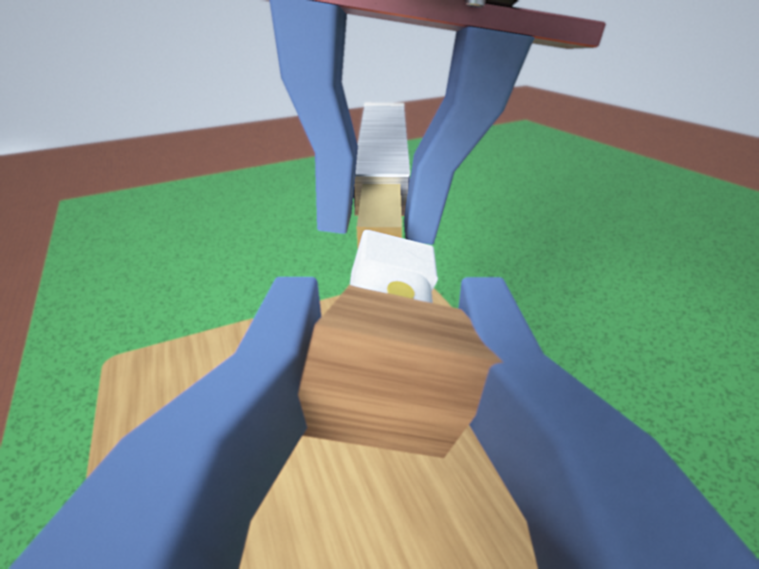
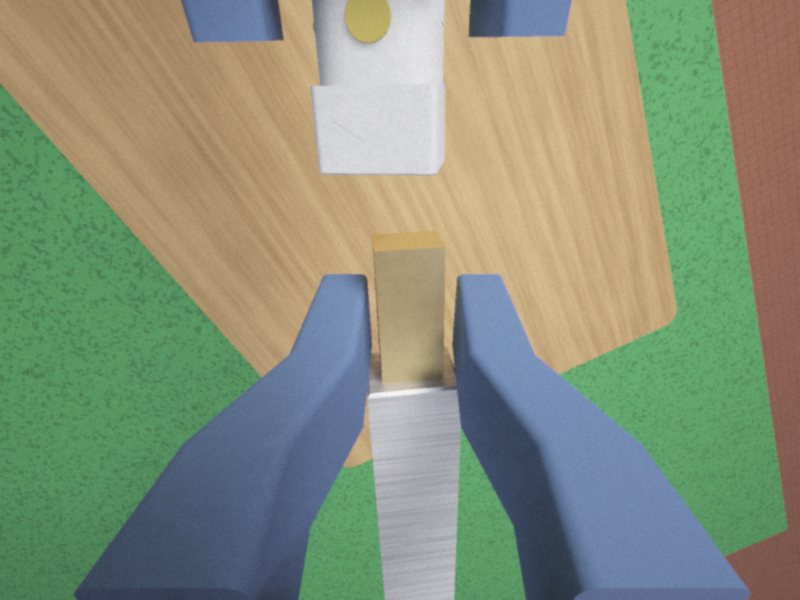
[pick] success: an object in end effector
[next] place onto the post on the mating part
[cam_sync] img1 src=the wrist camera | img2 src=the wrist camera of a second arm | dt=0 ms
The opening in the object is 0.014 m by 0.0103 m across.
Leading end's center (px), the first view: x=391, y=260
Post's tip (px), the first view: x=379, y=240
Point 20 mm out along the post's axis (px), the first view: x=377, y=280
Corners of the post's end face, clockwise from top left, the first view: x=356, y=226, x=401, y=227, x=401, y=254, x=358, y=254
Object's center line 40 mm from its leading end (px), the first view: x=390, y=381
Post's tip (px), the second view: x=407, y=240
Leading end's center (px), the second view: x=385, y=167
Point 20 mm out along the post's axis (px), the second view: x=404, y=129
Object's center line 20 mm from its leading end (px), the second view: x=380, y=32
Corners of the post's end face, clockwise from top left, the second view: x=371, y=234, x=436, y=230, x=445, y=246, x=374, y=251
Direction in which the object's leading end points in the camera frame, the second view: [0.02, 0.90, 0.43]
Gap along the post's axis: 14 mm
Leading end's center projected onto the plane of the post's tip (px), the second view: x=389, y=246
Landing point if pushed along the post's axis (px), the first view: x=391, y=233
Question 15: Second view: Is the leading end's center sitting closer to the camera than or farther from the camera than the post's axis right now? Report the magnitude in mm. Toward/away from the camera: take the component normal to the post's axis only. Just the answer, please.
Closer, 3 mm
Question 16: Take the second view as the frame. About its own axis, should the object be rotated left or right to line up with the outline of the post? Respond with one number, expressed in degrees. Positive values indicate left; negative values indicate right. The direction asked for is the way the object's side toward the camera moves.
-16
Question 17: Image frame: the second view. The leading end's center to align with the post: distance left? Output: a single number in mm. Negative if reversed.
-3
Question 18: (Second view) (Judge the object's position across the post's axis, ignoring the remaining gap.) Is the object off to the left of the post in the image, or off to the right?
It's off to the left.
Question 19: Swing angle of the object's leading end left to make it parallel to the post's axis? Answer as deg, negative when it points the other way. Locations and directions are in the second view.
0
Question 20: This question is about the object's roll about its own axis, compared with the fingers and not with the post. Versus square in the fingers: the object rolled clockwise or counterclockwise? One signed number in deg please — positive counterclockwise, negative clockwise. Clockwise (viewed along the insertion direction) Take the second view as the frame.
-16
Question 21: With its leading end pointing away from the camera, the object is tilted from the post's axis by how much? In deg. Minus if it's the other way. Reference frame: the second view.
-2
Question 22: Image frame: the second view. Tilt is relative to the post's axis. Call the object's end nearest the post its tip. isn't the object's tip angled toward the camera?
yes
